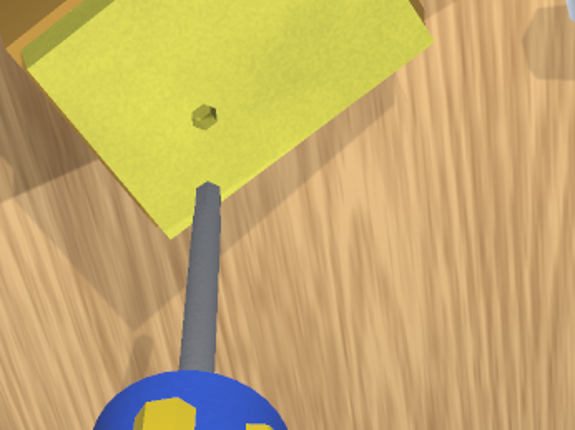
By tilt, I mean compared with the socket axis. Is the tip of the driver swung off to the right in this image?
Yes.
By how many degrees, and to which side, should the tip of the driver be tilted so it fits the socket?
14.9° to the left
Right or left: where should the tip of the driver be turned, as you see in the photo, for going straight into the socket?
left
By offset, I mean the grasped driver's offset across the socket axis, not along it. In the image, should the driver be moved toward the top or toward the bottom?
Top
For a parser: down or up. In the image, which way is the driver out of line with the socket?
down
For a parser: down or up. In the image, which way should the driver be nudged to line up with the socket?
up
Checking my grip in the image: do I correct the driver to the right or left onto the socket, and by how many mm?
Right, 4.9 mm
